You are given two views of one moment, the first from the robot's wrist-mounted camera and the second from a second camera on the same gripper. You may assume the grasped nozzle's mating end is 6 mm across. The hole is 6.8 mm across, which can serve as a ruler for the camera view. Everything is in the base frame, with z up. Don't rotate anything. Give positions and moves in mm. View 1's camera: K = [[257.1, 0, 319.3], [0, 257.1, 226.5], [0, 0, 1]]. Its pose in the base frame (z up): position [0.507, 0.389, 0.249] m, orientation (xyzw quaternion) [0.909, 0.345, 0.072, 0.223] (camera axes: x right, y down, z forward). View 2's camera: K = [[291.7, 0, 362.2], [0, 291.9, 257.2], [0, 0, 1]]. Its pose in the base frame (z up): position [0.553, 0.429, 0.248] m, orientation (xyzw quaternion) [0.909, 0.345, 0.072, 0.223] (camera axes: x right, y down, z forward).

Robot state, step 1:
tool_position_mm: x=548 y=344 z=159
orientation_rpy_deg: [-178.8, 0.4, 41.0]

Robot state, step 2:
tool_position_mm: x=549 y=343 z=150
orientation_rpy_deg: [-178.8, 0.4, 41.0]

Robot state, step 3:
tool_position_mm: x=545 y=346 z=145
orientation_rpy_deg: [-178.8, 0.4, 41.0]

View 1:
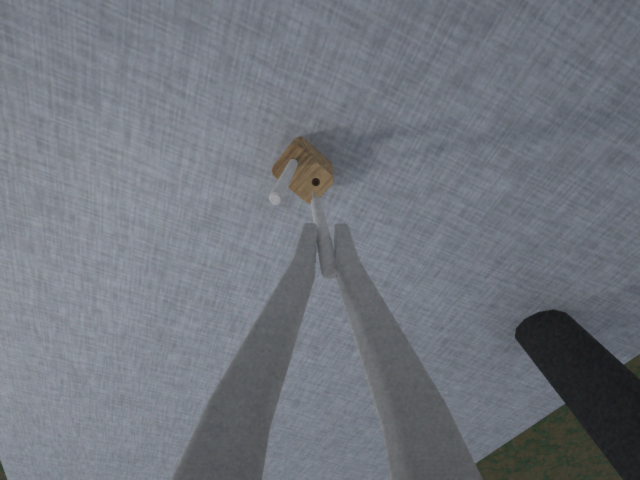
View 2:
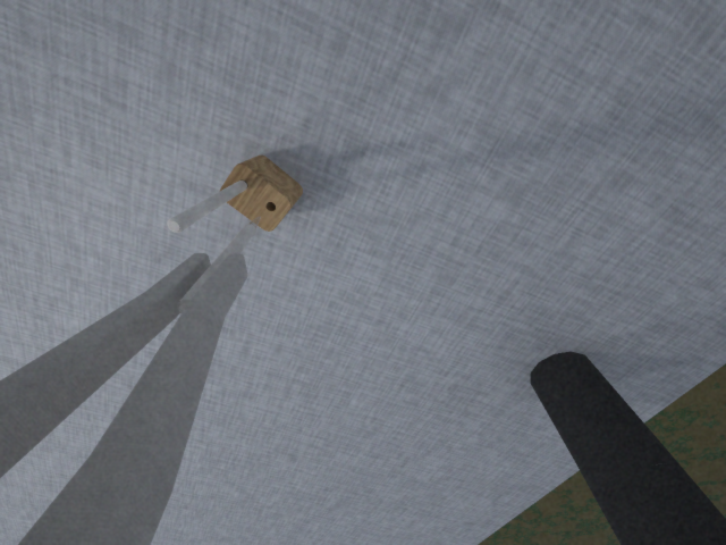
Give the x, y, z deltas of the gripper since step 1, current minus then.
x=-3 y=2 z=-14

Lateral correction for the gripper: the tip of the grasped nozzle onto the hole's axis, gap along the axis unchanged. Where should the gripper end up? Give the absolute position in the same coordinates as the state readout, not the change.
x=545 y=346 z=145

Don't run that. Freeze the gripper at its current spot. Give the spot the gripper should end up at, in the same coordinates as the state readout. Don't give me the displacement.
x=545 y=346 z=145
